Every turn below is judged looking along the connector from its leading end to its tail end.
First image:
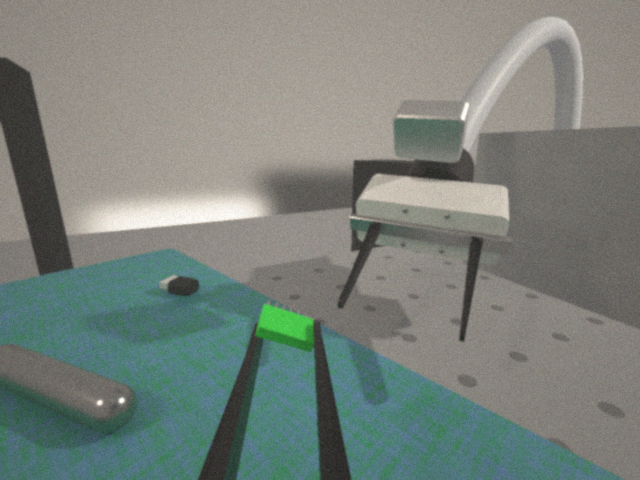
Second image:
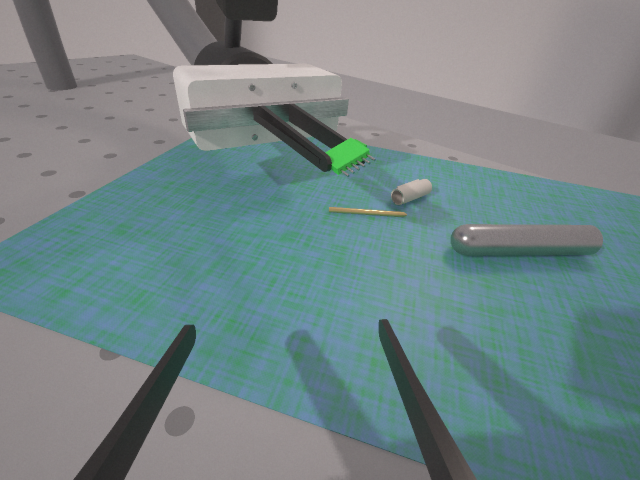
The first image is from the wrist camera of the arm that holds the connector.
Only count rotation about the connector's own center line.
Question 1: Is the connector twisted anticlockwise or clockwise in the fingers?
anticlockwise
